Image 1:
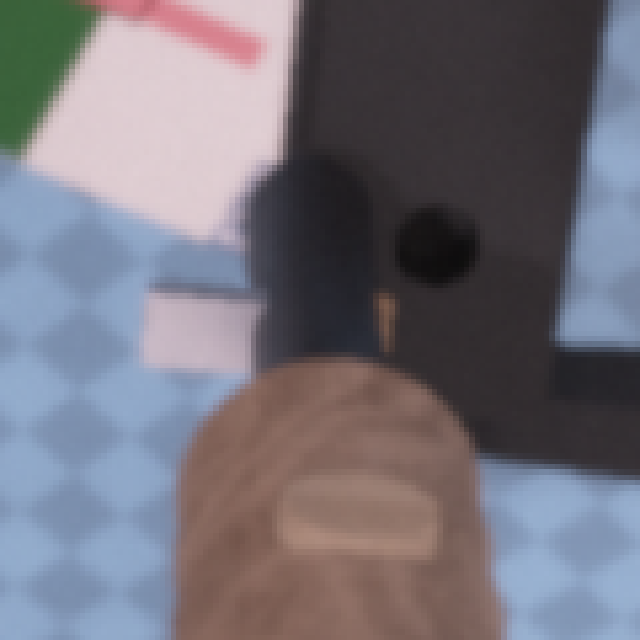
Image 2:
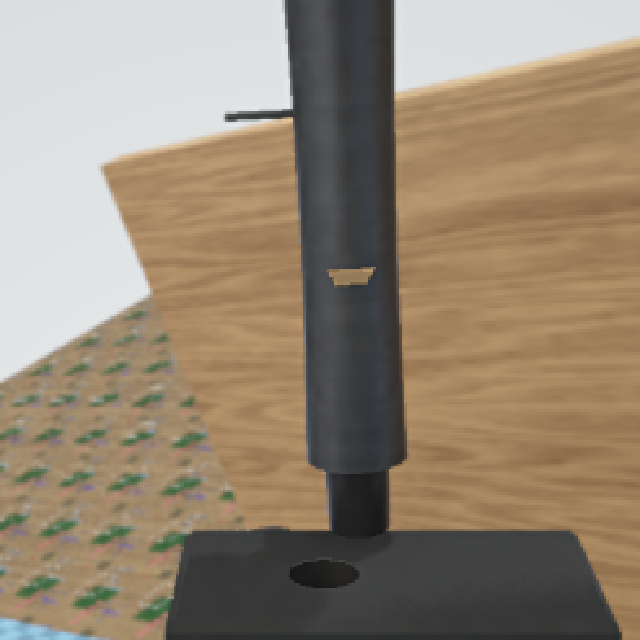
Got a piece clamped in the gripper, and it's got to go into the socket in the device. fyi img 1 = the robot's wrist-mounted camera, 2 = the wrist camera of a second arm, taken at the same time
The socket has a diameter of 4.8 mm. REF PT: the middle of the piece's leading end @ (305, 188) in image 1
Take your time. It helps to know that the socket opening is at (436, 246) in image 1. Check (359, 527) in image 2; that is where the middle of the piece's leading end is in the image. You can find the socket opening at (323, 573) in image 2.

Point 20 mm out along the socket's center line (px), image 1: (467, 369)
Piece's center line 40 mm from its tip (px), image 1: (328, 503)
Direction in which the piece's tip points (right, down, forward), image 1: [0.02, -0.53, 0.85]
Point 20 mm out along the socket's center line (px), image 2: (325, 275)
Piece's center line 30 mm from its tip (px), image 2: (342, 83)
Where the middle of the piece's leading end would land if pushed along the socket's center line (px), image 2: (359, 530)
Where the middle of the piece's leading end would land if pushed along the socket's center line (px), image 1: (305, 187)
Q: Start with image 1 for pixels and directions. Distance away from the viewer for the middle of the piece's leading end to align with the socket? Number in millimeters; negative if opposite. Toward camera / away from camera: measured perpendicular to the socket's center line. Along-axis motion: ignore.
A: 5
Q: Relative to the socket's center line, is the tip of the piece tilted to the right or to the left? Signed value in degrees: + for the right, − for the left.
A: 1
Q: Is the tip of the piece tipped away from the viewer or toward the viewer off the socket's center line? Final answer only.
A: Toward
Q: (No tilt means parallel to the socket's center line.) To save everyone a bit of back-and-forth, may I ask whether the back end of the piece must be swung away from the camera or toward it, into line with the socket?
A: Toward
